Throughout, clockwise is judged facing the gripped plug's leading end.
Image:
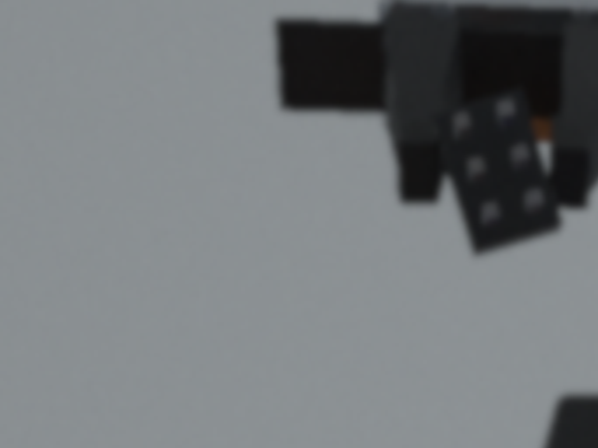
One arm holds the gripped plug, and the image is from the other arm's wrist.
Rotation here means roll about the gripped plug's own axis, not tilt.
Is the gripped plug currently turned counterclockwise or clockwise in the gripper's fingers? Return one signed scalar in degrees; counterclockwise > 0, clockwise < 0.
18.4
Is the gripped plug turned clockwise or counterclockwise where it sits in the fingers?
Counterclockwise
